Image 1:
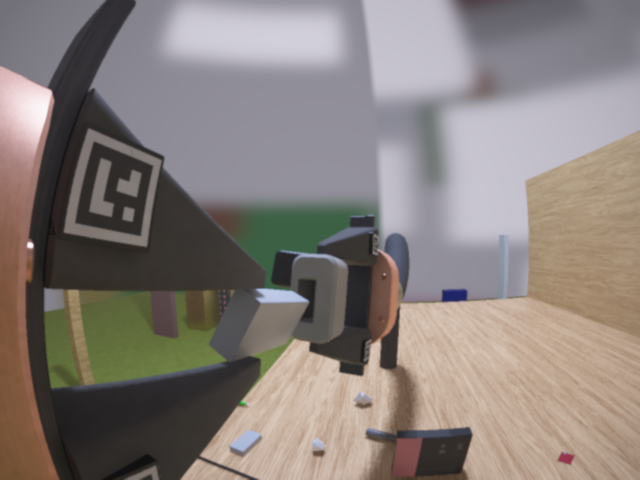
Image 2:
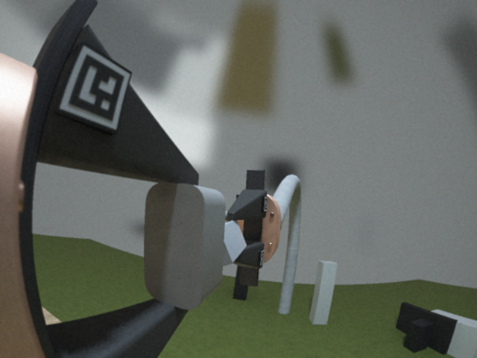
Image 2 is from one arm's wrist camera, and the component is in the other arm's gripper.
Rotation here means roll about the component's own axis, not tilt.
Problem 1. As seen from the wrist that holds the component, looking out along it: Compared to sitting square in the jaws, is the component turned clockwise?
yes
